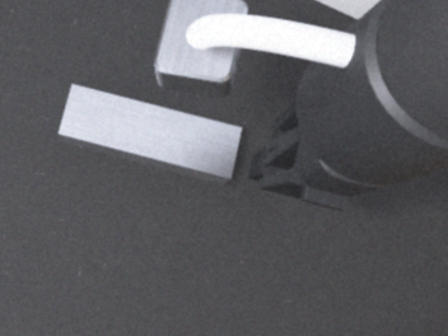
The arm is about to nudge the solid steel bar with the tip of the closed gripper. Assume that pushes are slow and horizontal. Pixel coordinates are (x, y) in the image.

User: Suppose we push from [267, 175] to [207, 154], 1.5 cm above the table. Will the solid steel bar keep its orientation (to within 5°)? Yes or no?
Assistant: Yes
